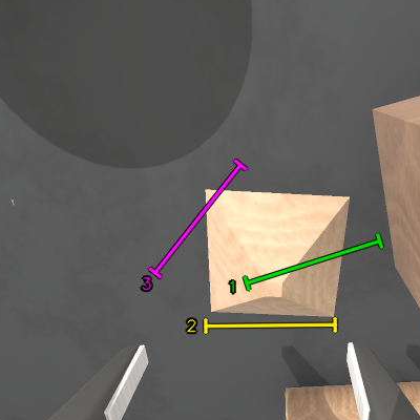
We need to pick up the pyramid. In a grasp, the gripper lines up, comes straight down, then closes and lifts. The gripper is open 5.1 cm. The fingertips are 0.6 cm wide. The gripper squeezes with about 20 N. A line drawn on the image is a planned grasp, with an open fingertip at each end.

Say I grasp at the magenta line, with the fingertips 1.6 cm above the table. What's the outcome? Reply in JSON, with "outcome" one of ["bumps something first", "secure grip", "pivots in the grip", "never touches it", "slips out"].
{"outcome": "never touches it"}
